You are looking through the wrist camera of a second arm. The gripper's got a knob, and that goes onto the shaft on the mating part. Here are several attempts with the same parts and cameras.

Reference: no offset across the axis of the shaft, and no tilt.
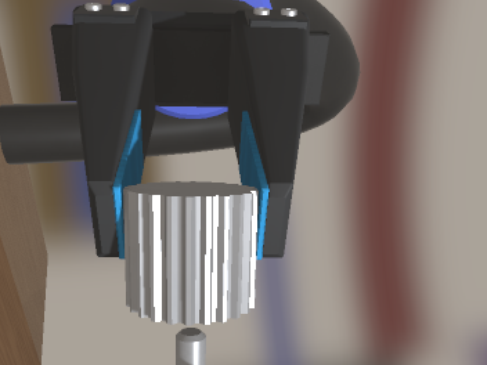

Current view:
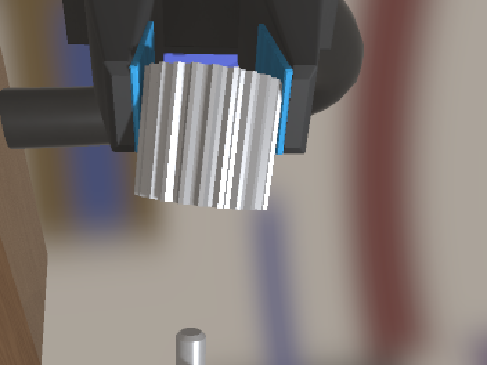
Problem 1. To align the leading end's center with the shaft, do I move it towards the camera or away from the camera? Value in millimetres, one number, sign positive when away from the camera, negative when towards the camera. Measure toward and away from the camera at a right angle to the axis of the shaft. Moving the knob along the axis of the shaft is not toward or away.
-0.2

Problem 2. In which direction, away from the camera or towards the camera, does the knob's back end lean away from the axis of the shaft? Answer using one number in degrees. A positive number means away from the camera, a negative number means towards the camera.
3

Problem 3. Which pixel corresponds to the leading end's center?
(201, 200)

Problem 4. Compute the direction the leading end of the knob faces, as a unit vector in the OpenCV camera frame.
[-0.11, 0.98, 0.18]
